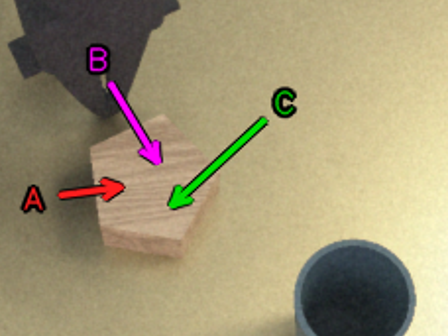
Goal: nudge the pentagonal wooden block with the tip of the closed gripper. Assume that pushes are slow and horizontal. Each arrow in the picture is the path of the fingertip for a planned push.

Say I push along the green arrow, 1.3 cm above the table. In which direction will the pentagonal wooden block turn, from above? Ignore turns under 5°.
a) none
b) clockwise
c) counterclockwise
b
